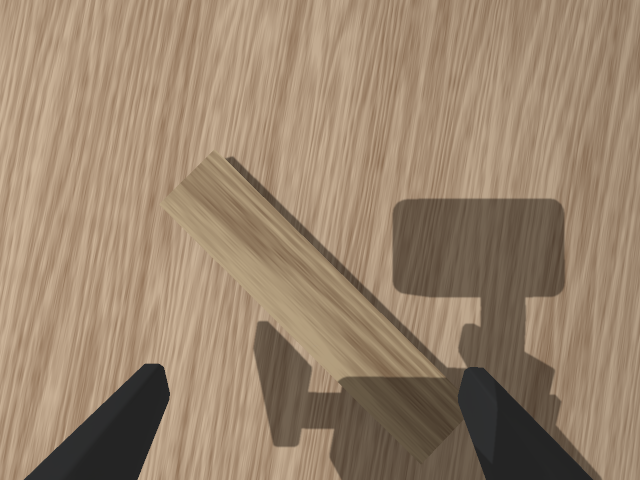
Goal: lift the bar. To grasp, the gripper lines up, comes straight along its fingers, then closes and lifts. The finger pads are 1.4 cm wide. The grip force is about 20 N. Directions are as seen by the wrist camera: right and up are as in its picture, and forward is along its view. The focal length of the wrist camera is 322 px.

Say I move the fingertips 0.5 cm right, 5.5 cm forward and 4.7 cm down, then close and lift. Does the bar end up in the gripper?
No

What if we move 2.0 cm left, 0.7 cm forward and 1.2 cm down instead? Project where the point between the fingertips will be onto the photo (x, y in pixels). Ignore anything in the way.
(250, 410)

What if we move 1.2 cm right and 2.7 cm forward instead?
(347, 350)
